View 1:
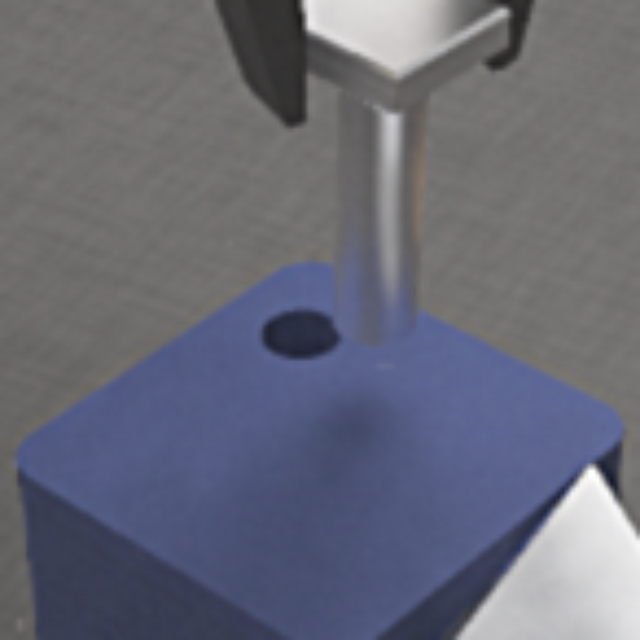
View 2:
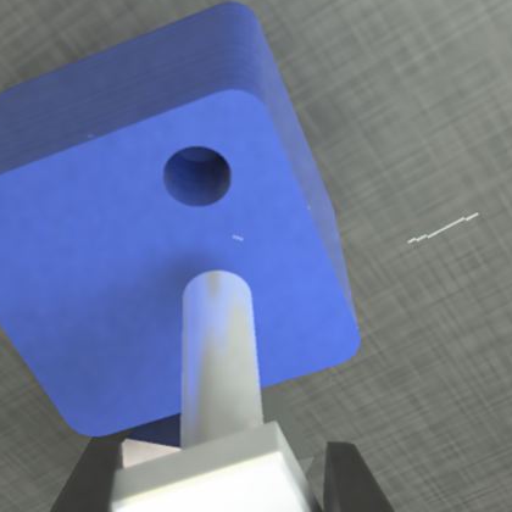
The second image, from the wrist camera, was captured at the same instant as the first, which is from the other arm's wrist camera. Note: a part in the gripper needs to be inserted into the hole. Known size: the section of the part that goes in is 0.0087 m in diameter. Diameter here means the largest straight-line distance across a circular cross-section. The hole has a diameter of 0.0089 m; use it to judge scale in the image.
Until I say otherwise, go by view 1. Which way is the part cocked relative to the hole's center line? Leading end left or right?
left
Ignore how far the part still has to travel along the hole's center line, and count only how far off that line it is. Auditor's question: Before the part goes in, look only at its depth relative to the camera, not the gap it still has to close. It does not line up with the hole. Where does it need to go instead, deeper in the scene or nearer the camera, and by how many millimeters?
Deeper in the scene, 10.1 mm
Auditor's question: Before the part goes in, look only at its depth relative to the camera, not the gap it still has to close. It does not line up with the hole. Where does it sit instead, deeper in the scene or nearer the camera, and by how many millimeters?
Nearer the camera, 10.1 mm
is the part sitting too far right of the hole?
yes
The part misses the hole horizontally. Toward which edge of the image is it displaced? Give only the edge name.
right
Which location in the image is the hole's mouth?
[301, 334]
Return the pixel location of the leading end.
[374, 319]
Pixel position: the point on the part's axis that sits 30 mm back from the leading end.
[384, 68]
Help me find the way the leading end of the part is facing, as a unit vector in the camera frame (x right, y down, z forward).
[-0.01, 0.79, 0.61]
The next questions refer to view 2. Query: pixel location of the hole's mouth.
[197, 177]
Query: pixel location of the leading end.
[217, 298]
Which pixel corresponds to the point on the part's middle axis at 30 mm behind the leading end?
[224, 484]
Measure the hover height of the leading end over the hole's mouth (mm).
9.4 mm
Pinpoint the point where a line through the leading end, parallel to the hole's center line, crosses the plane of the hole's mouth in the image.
[217, 257]
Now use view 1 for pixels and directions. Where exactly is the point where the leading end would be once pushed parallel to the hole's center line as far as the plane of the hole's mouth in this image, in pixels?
[375, 391]
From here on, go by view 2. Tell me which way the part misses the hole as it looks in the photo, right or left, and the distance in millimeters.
Right, 3.0 millimeters
